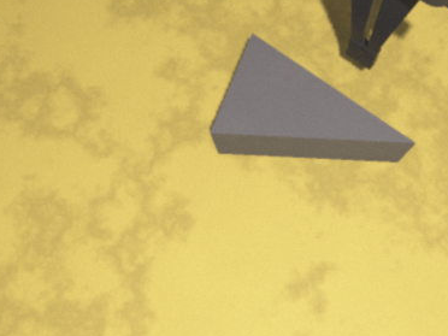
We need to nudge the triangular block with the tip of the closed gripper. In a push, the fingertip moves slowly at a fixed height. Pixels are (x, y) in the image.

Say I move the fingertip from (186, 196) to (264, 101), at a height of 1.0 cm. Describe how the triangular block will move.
It slides, and turns clockwise by about 30° (seen from above).
